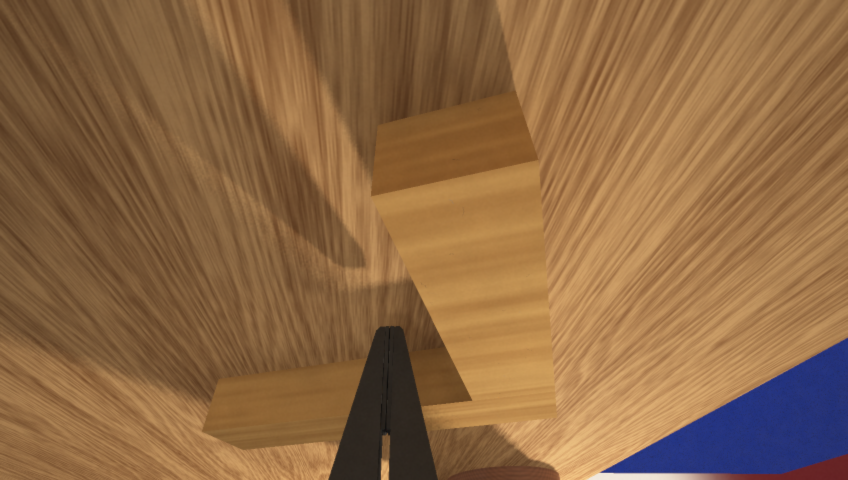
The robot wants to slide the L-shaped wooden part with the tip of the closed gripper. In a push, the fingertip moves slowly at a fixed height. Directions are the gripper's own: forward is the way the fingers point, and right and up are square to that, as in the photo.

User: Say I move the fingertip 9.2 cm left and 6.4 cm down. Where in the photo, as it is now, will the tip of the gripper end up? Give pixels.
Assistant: [181, 409]

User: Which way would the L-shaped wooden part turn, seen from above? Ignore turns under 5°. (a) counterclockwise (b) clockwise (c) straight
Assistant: c

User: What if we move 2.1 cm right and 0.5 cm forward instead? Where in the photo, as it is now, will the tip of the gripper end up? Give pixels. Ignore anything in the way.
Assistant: [459, 313]

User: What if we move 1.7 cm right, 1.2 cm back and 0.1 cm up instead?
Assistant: [450, 366]

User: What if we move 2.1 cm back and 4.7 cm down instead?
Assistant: [397, 450]
